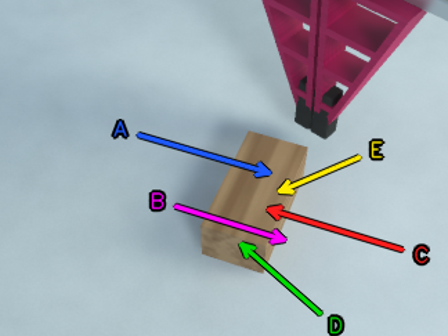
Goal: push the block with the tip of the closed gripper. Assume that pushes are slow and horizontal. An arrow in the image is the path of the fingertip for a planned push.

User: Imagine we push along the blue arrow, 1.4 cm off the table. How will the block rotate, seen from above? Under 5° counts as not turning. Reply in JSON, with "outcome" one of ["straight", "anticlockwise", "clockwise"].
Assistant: {"outcome": "clockwise"}
